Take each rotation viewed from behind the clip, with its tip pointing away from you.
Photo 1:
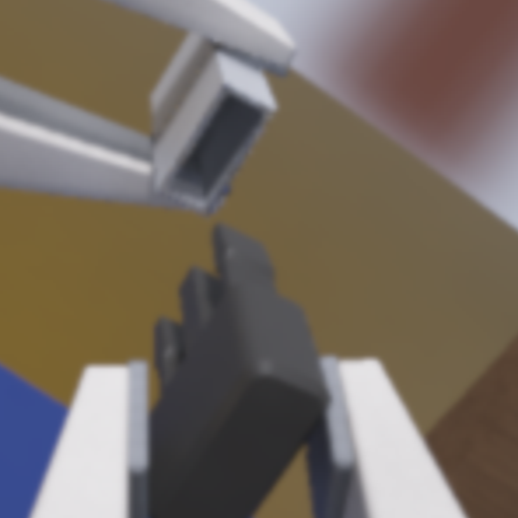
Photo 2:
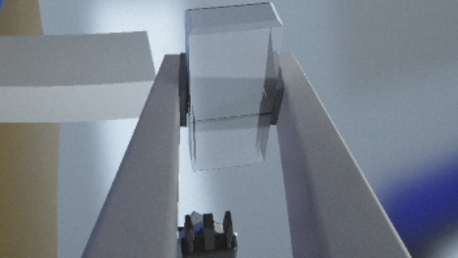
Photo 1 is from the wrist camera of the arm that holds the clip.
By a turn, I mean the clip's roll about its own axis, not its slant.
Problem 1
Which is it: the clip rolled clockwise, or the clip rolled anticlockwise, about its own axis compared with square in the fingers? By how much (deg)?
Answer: Clockwise, 29°
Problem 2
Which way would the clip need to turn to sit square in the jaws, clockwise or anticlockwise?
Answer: Anticlockwise
